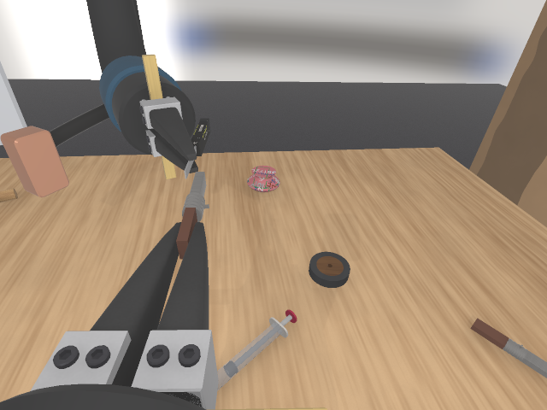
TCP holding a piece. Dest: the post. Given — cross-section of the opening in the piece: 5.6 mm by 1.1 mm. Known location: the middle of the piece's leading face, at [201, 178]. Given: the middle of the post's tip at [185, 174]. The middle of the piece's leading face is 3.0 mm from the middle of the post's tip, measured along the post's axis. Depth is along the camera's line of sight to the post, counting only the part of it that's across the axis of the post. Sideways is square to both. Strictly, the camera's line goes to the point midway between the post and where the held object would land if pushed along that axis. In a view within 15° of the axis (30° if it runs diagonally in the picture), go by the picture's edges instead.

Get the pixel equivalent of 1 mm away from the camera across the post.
1.5
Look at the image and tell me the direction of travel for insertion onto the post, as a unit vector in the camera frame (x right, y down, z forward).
[-0.04, -0.55, 0.83]
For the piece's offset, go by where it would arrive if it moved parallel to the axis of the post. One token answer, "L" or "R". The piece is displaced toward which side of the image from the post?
R
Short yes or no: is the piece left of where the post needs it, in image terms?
No
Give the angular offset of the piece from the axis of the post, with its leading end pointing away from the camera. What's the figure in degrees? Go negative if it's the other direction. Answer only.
-1
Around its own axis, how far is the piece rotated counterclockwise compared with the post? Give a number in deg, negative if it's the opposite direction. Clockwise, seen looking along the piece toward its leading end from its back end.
0
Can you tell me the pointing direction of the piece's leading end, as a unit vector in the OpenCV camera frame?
[-0.06, -0.57, 0.82]
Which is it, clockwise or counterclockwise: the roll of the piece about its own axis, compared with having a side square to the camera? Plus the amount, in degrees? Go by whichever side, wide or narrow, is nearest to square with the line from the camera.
counterclockwise, 18 degrees
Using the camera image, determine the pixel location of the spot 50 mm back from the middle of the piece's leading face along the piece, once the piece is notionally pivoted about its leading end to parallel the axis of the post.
[184, 231]
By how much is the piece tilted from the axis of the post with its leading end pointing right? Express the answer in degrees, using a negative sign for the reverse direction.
-2
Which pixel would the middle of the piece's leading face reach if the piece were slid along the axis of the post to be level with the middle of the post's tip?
[201, 176]
